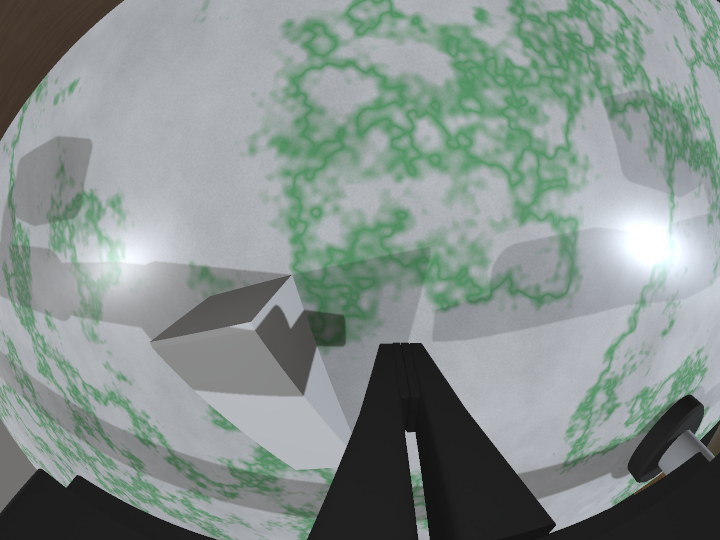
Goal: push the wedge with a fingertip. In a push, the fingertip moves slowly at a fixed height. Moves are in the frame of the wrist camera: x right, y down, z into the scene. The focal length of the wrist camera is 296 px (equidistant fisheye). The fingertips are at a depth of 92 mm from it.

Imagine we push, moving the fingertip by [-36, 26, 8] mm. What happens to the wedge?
It slides, and turns clockwise by about 25° (seen from above).
